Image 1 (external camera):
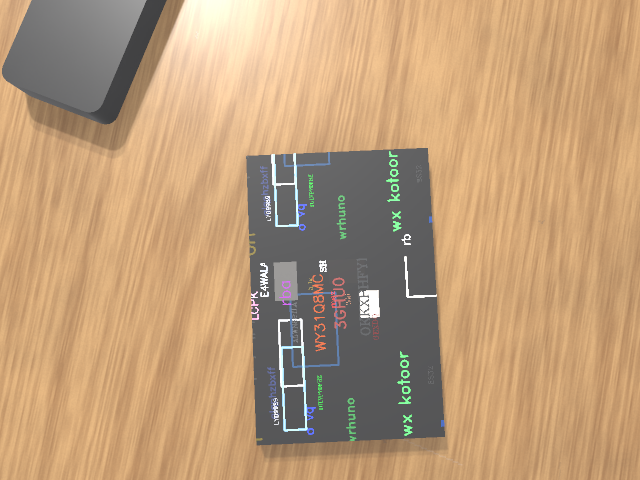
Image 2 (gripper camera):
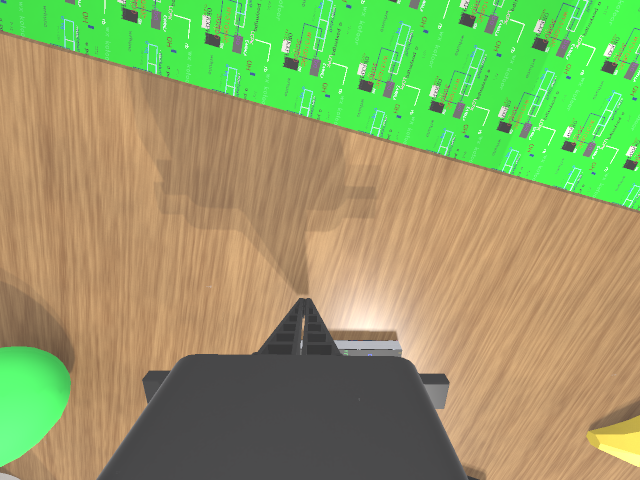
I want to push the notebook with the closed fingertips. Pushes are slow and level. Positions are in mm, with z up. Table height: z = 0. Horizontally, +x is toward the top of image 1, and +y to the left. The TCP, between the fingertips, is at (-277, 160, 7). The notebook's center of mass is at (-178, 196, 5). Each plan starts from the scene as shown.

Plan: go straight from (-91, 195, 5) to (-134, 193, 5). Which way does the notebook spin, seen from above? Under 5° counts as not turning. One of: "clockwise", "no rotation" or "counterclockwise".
no rotation

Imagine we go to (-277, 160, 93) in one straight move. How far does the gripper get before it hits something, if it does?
All the way

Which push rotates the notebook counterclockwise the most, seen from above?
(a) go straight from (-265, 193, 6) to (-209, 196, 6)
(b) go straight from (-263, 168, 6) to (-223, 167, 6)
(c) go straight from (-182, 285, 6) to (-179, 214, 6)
(b)

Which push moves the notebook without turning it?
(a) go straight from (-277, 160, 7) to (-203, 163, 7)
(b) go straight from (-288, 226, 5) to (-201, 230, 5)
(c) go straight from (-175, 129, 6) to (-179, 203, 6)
(c)

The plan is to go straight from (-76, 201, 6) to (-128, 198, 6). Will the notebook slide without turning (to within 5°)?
Yes

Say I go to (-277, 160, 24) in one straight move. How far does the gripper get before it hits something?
All the way

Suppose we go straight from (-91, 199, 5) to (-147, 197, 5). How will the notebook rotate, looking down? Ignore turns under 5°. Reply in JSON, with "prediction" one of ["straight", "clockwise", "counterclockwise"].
{"prediction": "straight"}

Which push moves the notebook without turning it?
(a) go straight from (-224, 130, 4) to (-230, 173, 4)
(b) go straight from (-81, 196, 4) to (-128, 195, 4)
(b)

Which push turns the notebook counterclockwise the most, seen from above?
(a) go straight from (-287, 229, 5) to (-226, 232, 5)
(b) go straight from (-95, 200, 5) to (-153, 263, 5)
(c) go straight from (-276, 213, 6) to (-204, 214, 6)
(b)
